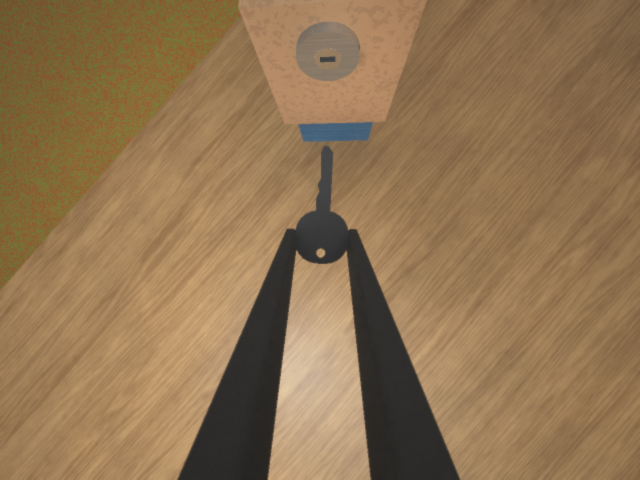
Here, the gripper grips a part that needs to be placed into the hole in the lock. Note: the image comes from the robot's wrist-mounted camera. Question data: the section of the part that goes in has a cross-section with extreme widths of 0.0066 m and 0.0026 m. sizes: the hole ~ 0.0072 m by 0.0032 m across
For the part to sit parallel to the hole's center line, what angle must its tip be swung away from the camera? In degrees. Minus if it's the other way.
1

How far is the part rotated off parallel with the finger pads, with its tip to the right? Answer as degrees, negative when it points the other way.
2

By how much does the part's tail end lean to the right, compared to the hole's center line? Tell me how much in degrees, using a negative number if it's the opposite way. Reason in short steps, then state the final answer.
Tip at [326, 147]
50 mm back along its center line: [320, 256]
If it were straight, that would be at [325, 256]
The difference has a component of 4.8 px to the left
At about 2.23 px/mm, that's 4.8 / 2.23 = 2.2 mm
Its tail end leans asin(2.2 / 50) = 3° that way, so its tip points to the right
Answer: -3

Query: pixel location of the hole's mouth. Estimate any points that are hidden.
[327, 59]

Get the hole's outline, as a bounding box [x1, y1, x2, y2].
[319, 56, 335, 62]

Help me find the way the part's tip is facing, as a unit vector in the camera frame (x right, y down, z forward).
[0.05, -1.00, 0.04]

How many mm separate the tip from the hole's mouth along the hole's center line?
41.8 mm

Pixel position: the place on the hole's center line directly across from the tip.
[327, 146]

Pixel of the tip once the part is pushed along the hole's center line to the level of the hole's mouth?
[327, 60]
